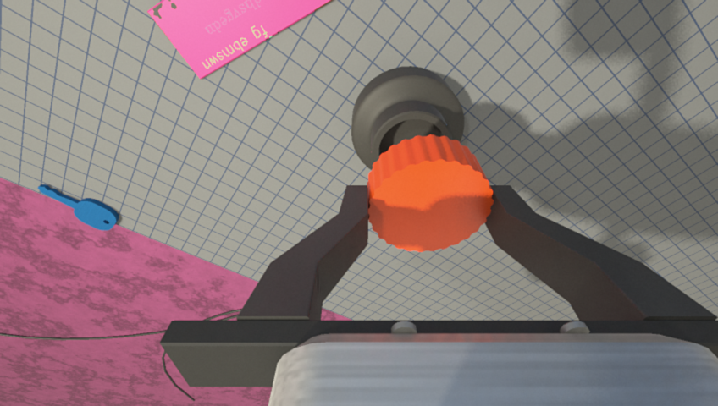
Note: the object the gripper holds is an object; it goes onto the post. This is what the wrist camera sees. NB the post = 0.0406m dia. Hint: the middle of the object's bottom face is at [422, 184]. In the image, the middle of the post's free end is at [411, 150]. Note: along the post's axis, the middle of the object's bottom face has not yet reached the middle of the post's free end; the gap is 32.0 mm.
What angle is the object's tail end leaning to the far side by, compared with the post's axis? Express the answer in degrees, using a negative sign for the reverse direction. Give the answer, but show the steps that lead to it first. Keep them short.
Leading end at [422, 184]
10 mm back along its center line: [426, 200]
If it were straight, that would be at [426, 199]
The difference has a component of 0.8 px to the far side
At about 1.98 px/mm, that's 0.8 / 1.98 = 0.4 mm
Its tail end leans asin(0.4 / 10) = 2° that way, so its leading end points to the near side
So: 2
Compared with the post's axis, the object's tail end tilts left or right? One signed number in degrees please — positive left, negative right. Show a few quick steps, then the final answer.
Leading end at [422, 184]
10 mm back along its center line: [426, 200]
If it were straight, that would be at [426, 199]
The difference has a component of 0.3 px left
At about 2.62 px/mm, that's 0.3 / 2.62 = 0.1 mm
Its tail end leans asin(0.1 / 10) = 1° that way, so its leading end points right
So: 1
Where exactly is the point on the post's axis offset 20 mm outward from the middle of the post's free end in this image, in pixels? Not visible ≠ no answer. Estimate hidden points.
[417, 172]
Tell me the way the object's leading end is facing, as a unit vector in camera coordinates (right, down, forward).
[0.00, -0.65, 0.76]
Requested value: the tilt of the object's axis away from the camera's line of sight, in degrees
39 degrees
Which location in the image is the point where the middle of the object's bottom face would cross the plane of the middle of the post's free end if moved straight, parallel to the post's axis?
[412, 147]
